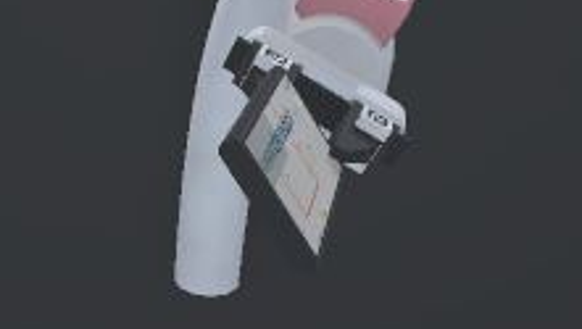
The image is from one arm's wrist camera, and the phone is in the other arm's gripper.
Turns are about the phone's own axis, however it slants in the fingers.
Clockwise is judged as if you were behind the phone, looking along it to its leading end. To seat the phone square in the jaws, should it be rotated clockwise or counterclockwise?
clockwise
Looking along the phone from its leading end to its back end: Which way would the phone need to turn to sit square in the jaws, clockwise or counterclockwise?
counterclockwise
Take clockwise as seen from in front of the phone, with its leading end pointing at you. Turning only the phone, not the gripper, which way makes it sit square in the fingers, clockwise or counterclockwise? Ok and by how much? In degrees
counterclockwise, 28°
